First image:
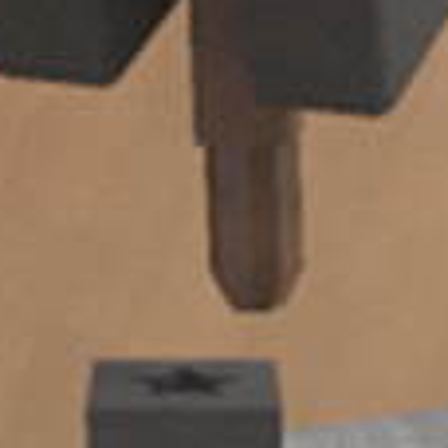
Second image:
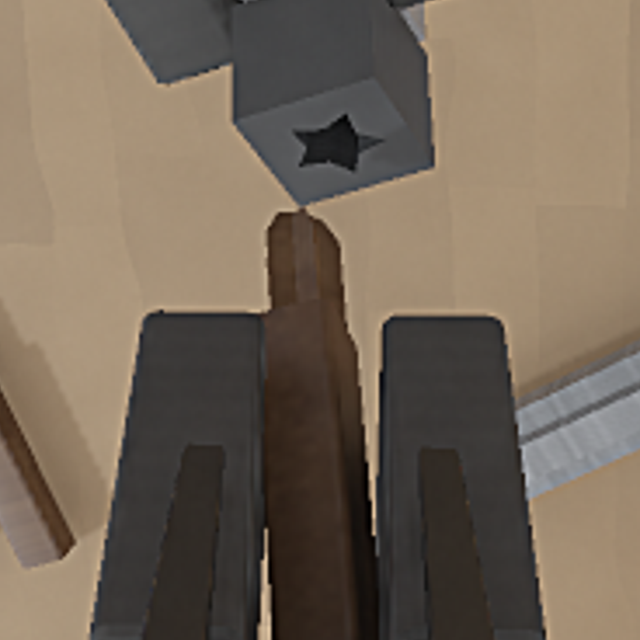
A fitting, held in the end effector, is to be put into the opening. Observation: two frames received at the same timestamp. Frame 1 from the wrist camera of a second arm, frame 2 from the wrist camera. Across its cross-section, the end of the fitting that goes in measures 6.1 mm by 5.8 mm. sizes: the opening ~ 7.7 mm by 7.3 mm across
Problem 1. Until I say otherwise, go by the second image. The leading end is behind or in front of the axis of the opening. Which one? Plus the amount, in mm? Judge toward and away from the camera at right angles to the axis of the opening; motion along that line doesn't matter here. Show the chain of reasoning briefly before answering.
The second image: leading end at [297, 220], opening at [335, 145]
The first image: leading end at [256, 308], opening at [184, 382]
Let g be the gap along the axis, d the offset away from the second image's camera, and s the offset to the right in the second image
s ≈ -3.2 mm
In the second image it looks 5.9 mm out along the axis: 0.79 g + 0.62 d + 0.01 s = 5.9
In the first image it looks 4.7 mm out along the axis: 0.97 g + 0.23 d + 0.1 s = 4.7
Solving: g = 4.2 mm, d = 4.3 mm
Final answer: 4.3 mm behind
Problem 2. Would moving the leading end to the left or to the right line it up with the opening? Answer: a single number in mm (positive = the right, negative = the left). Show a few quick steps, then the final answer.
Leading end at [297, 220], opening at [335, 145]
Gap along the axis ≈ 4.2 mm
Pushed straight in, it lands at [296, 178]
Its miss has a component of 40.0 px to the left
Scale that way ≈ 12.47 px/mm
Offset = 40.0 / 12.47 = 3.2 mm
Final answer: 3.2
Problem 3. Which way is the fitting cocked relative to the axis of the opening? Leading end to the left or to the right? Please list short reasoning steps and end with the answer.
Leading end at [297, 220]
30 mm back along its center line: [322, 553]
If it were straight, that would be at [305, 558]
The difference has a component of 17.2 px to the right
At about 13.94 px/mm, that's 17.2 / 13.94 = 1.2 mm
Its back end leans asin(1.2 / 30) = 2° that way, so its leading end points to the left
Final answer: Left
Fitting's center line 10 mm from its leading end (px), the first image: [250, 150]
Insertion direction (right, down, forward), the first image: [0.00, 0.94, 0.34]
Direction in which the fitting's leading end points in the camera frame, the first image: [0.05, 0.94, 0.35]
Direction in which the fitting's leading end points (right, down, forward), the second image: [-0.08, -0.83, 0.55]
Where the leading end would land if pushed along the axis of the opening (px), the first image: [255, 372]
